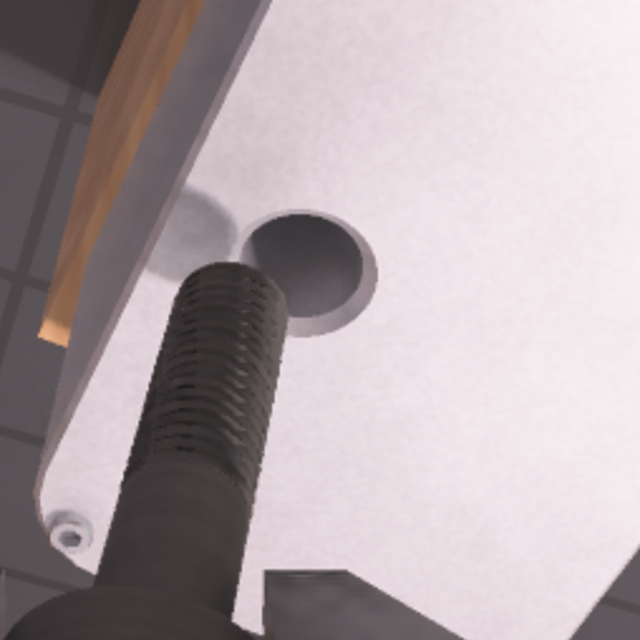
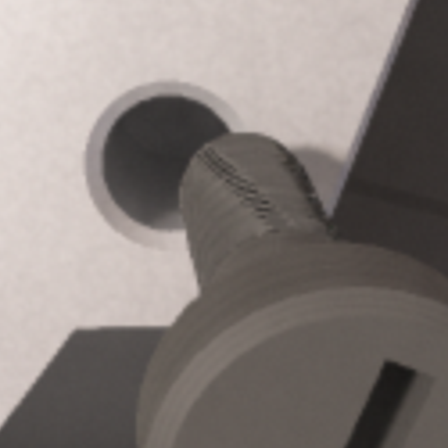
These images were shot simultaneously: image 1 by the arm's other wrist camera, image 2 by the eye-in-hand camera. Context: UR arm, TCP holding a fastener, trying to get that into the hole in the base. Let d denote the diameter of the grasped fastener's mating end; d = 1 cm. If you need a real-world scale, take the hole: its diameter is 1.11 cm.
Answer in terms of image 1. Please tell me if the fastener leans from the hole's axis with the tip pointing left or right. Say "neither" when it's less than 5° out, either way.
neither

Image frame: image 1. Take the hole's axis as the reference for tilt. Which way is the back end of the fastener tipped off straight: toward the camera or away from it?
The back end is tipped toward the camera.

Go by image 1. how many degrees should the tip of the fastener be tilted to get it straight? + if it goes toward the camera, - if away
+2.3°
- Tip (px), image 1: x=231, y=308
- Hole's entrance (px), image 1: x=300, y=274
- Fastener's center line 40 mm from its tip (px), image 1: x=156, y=627
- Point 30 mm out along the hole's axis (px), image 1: x=288, y=498
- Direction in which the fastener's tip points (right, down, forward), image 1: [0.14, -0.53, 0.84]
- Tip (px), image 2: x=244, y=194
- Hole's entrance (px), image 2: x=170, y=167
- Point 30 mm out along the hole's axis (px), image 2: x=161, y=259
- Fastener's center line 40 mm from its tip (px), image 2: x=310, y=378
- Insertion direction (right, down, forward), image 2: [-0.07, -0.34, 0.94]
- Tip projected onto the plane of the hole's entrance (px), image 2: x=242, y=176
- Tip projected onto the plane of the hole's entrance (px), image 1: x=236, y=263

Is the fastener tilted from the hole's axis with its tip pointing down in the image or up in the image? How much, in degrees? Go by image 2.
Up, 2.4°

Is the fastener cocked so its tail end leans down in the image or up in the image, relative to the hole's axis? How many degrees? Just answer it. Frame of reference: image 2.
Down, 2.4°

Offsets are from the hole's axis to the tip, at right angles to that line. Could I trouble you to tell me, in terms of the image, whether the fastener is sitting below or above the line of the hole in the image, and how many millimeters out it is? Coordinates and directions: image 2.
Below, 0.8 mm
